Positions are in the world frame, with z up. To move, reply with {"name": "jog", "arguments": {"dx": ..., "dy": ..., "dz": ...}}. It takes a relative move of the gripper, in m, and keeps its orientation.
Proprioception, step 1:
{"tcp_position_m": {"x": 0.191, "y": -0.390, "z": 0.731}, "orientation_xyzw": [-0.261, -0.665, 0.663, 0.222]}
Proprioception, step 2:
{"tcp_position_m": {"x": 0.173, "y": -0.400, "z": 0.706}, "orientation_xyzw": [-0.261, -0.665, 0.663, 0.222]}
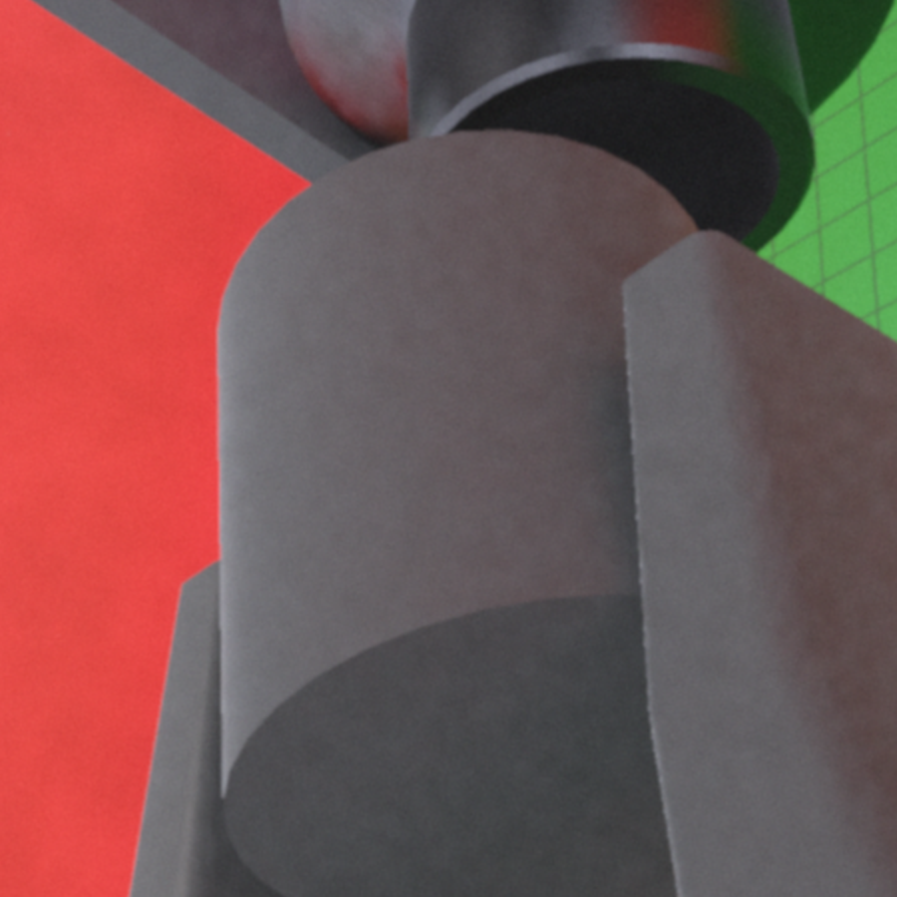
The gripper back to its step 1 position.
{"name": "jog", "arguments": {"dx": 0.018, "dy": 0.010, "dz": 0.025}}
